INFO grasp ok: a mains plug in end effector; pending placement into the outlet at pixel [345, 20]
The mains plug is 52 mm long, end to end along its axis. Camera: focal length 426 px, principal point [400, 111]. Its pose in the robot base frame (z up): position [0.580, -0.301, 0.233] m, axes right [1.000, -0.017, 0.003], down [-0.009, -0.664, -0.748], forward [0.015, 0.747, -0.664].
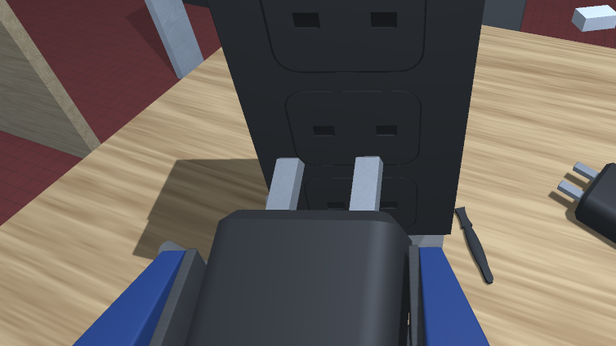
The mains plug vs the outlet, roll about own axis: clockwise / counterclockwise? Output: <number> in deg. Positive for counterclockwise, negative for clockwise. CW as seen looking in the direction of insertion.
11
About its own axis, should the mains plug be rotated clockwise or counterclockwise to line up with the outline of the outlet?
Clockwise
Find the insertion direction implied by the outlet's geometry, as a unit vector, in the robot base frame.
[0.00, 1.00, 0.00]
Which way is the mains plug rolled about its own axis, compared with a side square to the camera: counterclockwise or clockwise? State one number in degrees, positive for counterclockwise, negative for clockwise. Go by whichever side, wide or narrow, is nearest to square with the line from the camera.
23
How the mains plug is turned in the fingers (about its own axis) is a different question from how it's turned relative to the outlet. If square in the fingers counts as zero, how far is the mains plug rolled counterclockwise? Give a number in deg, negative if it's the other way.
12
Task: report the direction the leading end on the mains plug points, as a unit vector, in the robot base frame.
[0.08, 0.94, 0.33]
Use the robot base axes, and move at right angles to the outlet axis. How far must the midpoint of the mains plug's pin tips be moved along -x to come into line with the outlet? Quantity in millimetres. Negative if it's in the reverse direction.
-3.4
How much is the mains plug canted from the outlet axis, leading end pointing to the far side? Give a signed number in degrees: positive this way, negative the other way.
-20
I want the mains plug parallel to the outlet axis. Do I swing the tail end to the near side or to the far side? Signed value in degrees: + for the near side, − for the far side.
20
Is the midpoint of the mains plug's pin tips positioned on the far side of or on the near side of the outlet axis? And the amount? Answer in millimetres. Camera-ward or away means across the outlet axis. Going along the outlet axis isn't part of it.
23.3 mm to the far side
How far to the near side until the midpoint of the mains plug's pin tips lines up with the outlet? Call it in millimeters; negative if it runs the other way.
23.3
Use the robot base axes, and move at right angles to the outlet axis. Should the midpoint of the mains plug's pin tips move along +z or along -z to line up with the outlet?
+z
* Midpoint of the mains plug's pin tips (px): [329, 159]
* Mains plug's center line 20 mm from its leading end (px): [317, 236]
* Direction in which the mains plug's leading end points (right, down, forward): [0.07, -0.87, 0.48]
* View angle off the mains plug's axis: 68°
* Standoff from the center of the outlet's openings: 32.0 mm
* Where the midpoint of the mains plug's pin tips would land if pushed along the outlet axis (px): [340, 84]
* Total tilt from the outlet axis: 20°
